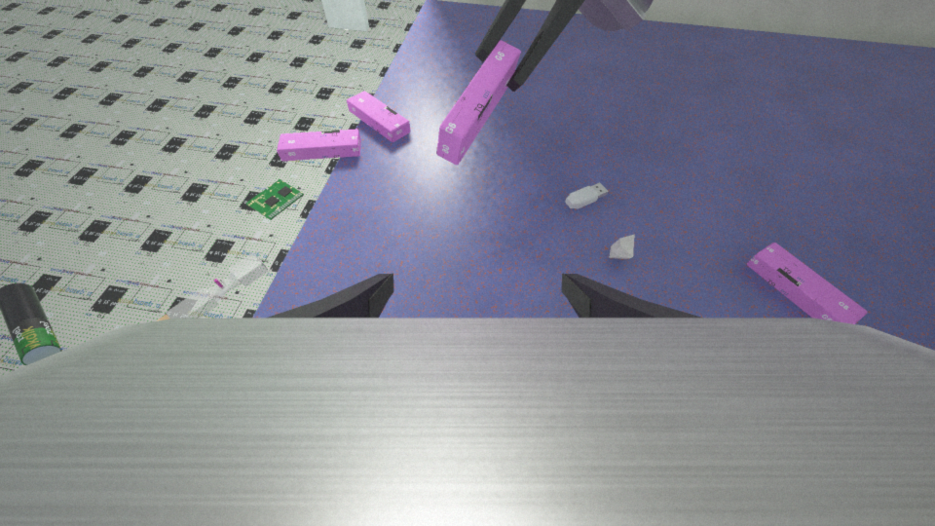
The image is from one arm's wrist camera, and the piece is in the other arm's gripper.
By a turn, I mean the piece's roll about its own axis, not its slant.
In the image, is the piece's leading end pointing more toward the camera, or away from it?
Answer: toward

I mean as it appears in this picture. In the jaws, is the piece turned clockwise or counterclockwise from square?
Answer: counterclockwise

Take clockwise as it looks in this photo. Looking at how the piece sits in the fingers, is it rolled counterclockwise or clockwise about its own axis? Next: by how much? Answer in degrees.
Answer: counterclockwise, 22°
